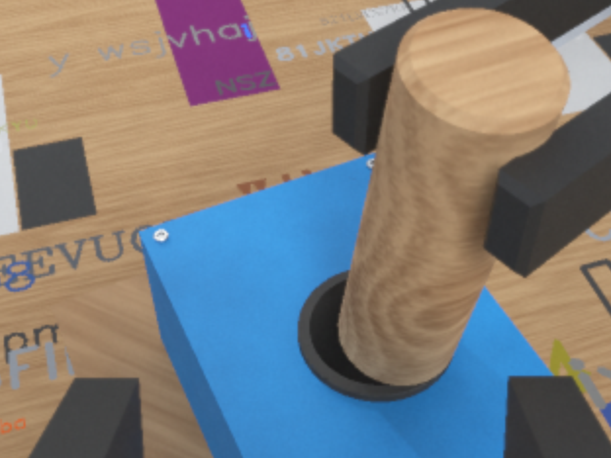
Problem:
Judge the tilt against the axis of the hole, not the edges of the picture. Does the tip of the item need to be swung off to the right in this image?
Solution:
Yes.

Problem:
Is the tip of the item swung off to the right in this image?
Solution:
No.

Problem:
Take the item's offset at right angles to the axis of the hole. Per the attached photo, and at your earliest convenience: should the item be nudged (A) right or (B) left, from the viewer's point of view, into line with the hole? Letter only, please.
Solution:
B

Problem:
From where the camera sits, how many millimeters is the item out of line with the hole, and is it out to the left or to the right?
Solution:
5.4 mm, to the right

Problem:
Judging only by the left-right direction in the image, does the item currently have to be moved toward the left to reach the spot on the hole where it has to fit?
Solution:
Yes

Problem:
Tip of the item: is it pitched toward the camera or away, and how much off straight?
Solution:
Away, 6°

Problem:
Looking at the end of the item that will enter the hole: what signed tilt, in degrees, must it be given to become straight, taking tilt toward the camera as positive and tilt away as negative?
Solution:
6°

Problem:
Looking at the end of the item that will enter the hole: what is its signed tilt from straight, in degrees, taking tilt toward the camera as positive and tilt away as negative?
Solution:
-6°

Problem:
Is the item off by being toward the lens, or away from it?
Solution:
Toward the lens, 4.6 mm.
